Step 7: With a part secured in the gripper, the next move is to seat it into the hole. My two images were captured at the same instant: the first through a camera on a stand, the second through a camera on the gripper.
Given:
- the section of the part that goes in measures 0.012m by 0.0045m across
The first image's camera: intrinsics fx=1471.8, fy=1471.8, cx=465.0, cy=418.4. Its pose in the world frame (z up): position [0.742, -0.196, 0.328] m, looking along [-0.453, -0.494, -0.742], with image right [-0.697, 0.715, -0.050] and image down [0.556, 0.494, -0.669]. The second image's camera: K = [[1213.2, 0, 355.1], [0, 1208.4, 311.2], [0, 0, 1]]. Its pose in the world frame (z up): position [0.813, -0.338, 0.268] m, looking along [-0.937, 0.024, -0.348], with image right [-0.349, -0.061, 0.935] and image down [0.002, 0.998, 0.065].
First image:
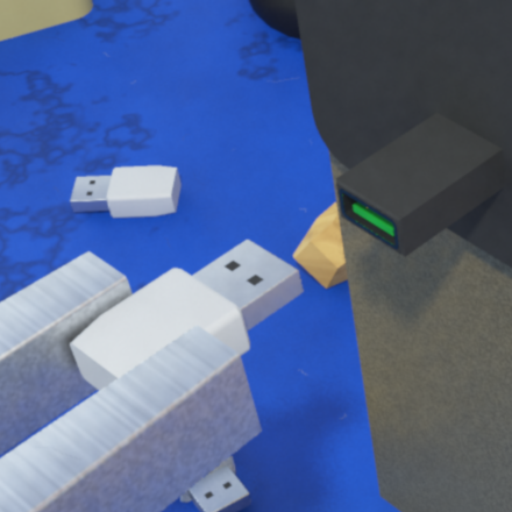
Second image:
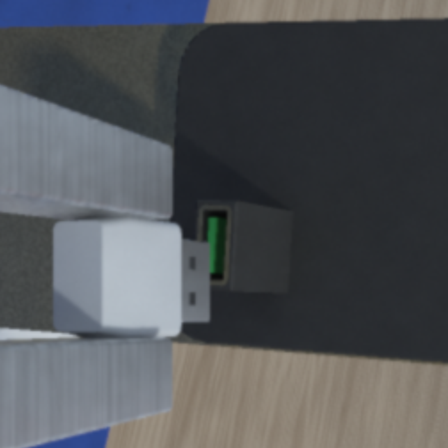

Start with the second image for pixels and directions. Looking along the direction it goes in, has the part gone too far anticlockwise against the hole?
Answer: Yes
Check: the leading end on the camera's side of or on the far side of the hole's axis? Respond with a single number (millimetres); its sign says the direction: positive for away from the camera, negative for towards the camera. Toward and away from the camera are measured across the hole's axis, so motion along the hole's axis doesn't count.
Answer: -9.9
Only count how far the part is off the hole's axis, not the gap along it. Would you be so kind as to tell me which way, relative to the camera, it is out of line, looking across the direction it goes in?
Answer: Toward the camera
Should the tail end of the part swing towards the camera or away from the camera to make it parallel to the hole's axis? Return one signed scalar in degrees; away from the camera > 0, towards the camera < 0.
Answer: 0
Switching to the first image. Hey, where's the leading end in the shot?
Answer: (275, 264)
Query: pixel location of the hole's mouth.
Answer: (368, 218)
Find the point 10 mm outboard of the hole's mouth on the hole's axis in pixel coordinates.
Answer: (323, 249)
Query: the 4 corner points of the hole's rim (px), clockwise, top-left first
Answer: (342, 191), (393, 223), (395, 246), (345, 214)
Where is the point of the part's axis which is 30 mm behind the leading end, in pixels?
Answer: (115, 373)
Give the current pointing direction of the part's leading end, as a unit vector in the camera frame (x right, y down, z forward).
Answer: [0.70, -0.56, 0.45]
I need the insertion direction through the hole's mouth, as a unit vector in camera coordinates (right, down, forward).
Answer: [0.70, -0.56, 0.45]
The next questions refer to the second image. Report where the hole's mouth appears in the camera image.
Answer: (213, 245)
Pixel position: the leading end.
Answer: (197, 282)
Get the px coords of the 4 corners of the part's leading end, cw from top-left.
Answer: (183, 242), (210, 242), (210, 321), (183, 321)
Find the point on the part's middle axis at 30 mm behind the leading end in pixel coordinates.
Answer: (86, 276)
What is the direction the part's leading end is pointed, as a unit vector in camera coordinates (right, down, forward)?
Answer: [0.35, 0.00, 0.94]
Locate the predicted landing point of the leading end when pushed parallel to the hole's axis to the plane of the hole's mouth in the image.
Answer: (263, 285)
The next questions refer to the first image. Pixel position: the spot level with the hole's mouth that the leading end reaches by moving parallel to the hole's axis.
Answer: (390, 188)
